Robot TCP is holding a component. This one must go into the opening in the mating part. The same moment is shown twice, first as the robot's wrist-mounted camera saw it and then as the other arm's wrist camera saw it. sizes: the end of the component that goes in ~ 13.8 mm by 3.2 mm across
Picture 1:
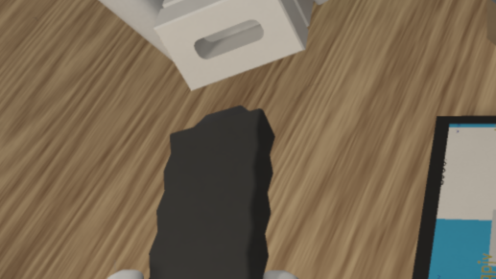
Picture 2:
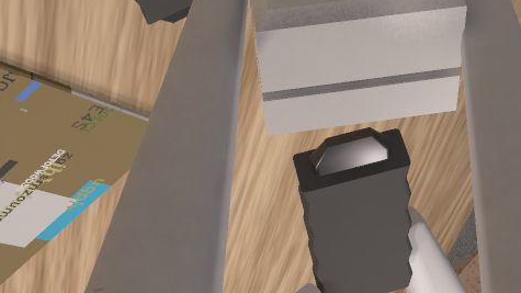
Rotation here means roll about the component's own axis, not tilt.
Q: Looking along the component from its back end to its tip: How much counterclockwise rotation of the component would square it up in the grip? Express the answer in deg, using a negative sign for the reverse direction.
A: -23
